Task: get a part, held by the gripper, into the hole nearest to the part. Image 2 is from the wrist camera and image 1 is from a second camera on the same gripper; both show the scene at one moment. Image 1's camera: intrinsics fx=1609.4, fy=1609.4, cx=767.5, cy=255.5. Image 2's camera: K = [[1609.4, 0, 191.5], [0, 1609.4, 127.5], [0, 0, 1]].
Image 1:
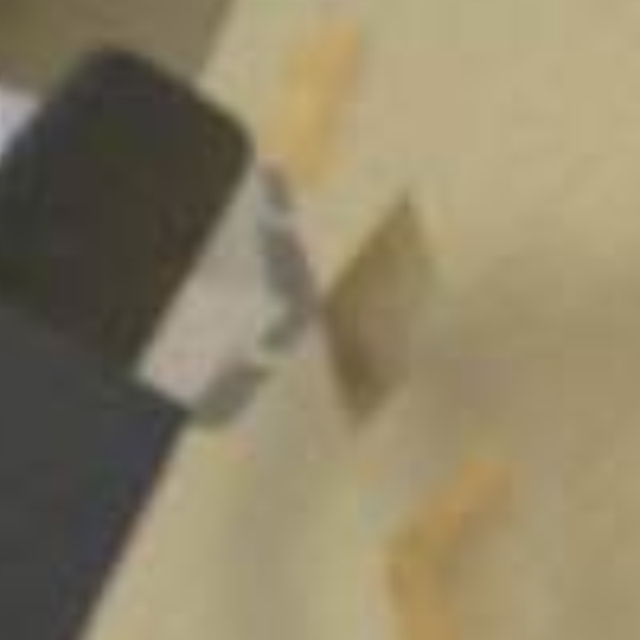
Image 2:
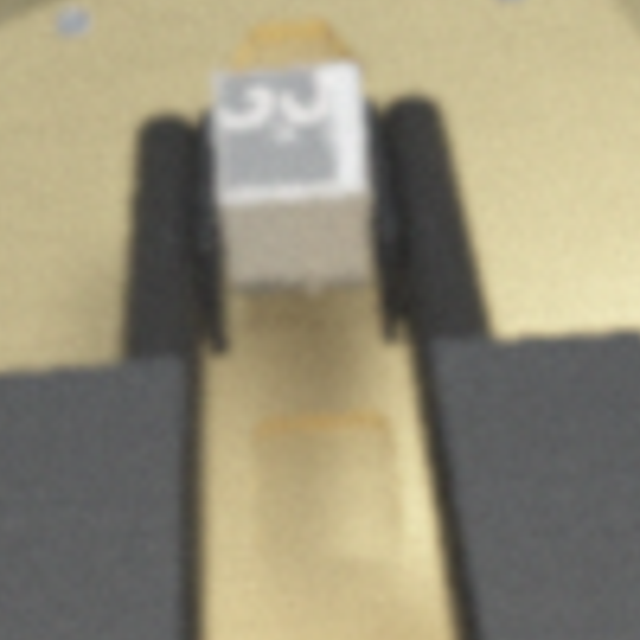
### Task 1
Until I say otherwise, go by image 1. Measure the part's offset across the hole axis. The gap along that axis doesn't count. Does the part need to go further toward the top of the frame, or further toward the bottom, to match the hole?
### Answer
Further toward the top
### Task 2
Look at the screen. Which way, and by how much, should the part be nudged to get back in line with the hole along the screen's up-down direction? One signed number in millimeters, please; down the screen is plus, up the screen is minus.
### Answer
-1 mm
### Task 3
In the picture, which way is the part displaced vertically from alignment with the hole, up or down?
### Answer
Down
